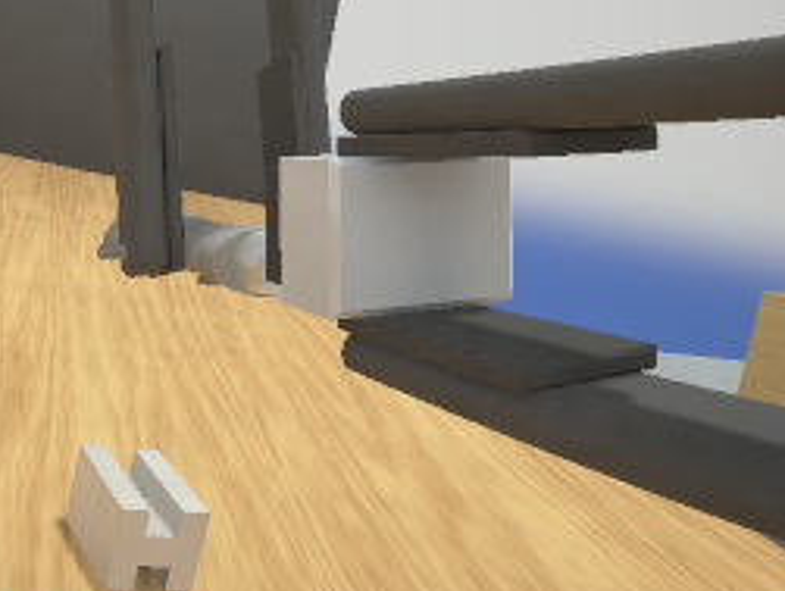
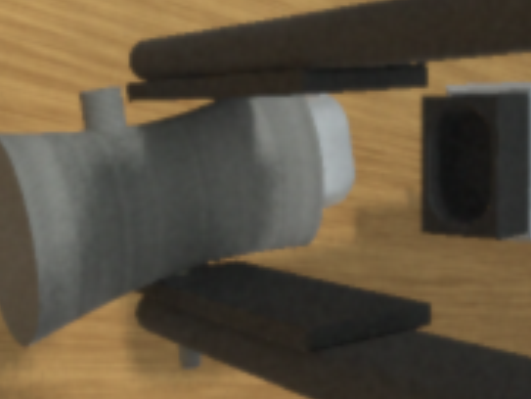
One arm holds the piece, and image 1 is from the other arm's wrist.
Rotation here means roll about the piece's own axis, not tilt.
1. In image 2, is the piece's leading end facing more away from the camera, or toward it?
away
